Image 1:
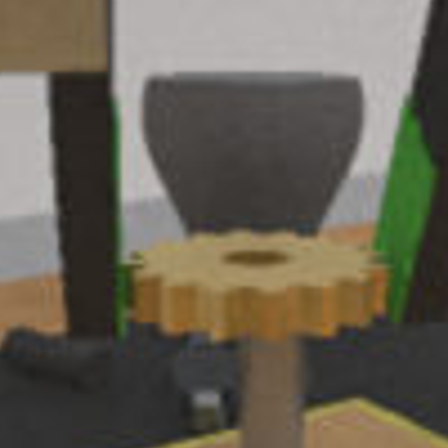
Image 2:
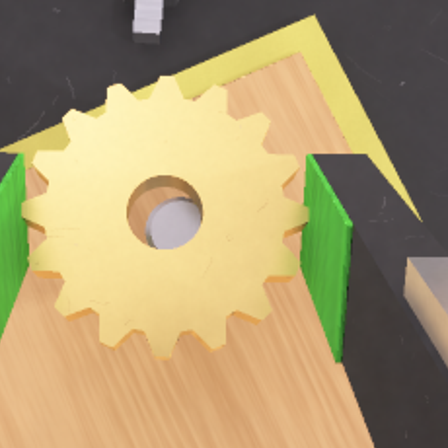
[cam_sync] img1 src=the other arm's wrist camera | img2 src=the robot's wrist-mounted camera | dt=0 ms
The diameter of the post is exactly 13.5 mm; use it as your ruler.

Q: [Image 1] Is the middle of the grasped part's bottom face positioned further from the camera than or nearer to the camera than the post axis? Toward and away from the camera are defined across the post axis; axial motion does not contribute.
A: Further
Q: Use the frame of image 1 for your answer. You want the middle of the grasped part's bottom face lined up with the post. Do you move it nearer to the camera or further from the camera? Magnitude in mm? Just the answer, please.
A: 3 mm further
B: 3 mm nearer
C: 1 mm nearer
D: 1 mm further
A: C
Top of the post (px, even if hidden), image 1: (272, 303)
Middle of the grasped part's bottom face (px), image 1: (256, 301)
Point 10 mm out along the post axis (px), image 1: (272, 253)
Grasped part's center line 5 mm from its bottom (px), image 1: (256, 276)
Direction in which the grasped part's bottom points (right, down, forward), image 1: [-0.03, 0.95, 0.32]
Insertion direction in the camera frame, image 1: [-0.03, 0.95, 0.32]
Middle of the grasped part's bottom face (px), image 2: (164, 222)
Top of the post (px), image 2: (180, 230)
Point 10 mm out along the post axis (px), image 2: (181, 218)
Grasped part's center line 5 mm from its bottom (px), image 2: (164, 216)
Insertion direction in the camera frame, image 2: [0.01, 0.20, 0.98]
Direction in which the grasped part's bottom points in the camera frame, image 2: [0.01, 0.20, 0.98]
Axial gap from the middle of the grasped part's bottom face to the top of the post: 0 mm
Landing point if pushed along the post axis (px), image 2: (164, 222)
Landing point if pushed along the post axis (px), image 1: (256, 302)
